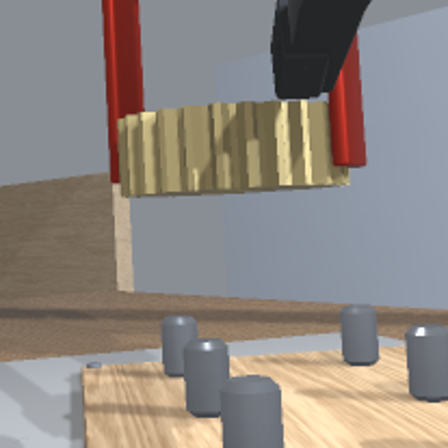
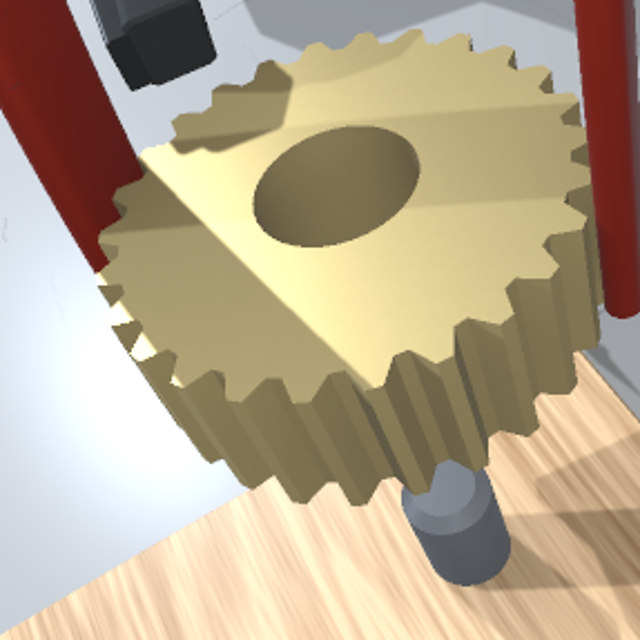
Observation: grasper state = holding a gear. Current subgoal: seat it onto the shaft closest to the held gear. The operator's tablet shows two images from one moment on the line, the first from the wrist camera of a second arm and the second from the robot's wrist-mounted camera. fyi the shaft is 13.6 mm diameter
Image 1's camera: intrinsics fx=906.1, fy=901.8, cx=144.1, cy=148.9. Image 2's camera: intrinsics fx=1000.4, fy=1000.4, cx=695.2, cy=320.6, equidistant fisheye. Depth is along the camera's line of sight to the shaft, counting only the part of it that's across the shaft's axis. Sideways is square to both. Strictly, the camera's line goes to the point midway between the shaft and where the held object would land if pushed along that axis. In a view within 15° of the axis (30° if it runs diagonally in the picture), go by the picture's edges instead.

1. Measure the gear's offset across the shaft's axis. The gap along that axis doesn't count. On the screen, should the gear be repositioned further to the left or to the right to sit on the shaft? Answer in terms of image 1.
It should be repositioned further to the right.
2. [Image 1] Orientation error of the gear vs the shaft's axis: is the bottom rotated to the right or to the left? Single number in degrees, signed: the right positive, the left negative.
0
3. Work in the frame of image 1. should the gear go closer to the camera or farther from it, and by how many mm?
closer to the camera, 1 mm
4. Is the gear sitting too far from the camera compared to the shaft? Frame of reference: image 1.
Yes
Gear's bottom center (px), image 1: (234, 191)
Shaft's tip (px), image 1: (249, 378)
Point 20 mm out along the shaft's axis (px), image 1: (244, 289)
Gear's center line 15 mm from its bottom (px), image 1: (230, 126)
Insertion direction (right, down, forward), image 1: [0.05, 1.00, -0.08]
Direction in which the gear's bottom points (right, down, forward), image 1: [0.05, 1.00, -0.08]
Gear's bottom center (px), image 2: (375, 297)
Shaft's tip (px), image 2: (442, 486)
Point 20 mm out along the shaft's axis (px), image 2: (410, 409)
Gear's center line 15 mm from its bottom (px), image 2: (341, 200)
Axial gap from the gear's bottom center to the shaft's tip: 42 mm
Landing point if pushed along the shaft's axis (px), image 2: (450, 488)
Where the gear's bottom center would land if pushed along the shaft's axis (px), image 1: (245, 378)
